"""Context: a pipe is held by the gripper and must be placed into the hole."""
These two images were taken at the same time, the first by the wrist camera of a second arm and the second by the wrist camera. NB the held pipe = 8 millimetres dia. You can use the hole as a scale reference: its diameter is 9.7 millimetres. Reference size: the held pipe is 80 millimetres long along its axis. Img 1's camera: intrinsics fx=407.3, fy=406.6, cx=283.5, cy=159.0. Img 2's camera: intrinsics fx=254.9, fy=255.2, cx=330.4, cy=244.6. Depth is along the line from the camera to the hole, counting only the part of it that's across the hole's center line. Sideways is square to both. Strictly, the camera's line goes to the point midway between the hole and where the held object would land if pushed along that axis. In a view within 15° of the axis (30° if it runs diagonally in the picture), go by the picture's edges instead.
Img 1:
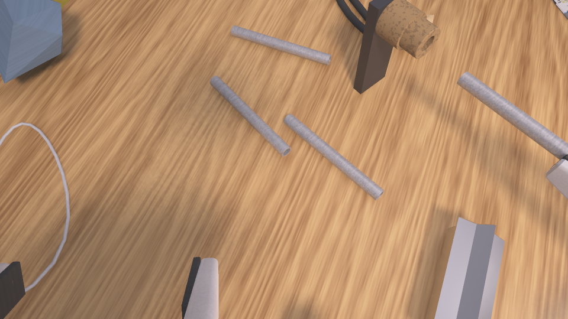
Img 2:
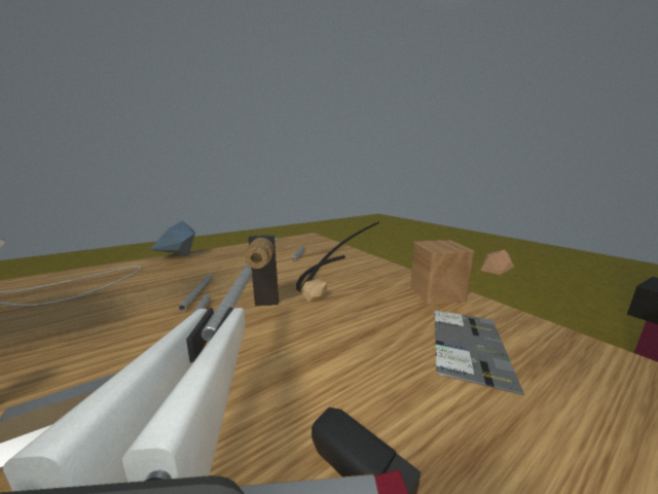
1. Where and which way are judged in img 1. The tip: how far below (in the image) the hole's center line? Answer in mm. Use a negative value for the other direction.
3.6
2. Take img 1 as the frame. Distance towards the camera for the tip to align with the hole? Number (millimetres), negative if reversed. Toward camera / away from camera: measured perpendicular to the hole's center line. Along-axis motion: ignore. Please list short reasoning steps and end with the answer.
Img 1: tip at [462, 77], hole at [428, 44]
Img 2: tip at [247, 272], hole at [256, 258]
Let g be the gap along the axis, d the offset away from img 1's camera, and s the offset downward in img 1
s ≈ 3.6 mm
In img 1 it looks 25.1 mm out along the axis: 0.95 g + 0.32 d = 25.1
In img 2 it looks -0.2 mm across the axis (right is positive): 0.97 d - 0.23 s = -0.2
Solving: g = 26.2 mm, d = 0.6 mm
Answer: 0.6
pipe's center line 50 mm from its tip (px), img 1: [545, 138]
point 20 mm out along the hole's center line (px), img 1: [457, 64]
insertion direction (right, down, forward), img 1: [-0.64, -0.67, 0.39]
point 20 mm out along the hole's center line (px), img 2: [251, 266]
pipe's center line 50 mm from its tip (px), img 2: [228, 304]
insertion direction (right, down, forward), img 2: [-0.08, -0.27, 0.96]
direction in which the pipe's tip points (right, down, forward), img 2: [-0.08, -0.27, 0.96]
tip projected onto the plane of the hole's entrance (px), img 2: [254, 261]
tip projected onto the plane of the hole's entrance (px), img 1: [424, 49]
